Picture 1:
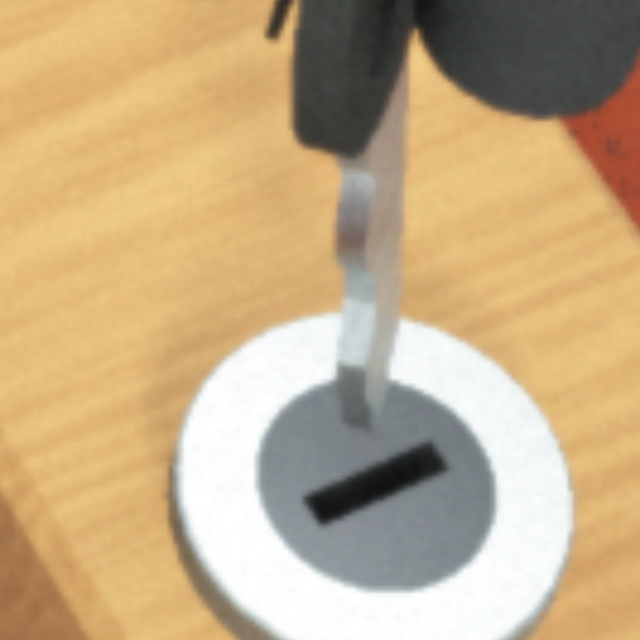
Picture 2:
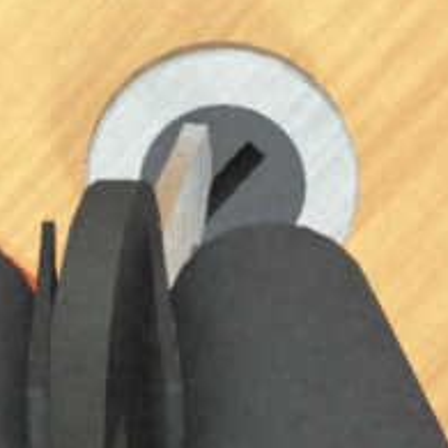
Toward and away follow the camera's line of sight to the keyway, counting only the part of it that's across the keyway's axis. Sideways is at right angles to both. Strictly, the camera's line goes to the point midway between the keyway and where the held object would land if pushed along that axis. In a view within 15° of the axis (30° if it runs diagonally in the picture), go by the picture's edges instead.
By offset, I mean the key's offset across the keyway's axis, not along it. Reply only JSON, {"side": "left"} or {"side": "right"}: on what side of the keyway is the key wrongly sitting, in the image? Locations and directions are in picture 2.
{"side": "left"}
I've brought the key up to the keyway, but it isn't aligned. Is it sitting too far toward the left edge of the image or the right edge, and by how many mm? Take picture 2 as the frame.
The left edge, 1.6 mm
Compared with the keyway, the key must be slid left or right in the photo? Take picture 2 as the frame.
Right
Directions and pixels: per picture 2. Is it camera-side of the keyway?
Yes.
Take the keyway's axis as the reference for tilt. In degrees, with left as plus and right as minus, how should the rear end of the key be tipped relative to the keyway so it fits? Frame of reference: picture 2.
-8.4°
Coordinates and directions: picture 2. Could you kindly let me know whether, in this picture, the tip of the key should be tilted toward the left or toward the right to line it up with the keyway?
The tip should be tilted toward the left.
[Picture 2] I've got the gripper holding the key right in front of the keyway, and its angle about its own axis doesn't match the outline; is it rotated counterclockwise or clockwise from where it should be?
It's rotated 42.2° counterclockwise from where it should be.
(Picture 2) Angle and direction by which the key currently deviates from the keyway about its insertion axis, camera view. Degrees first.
42.2° counterclockwise
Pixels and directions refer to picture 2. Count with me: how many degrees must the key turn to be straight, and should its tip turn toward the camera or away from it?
2.7 degrees, toward the camera.
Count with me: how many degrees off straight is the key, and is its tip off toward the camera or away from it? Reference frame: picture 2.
2.7 degrees, away from the camera.
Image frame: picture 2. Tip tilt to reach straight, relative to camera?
2.7° toward the camera.
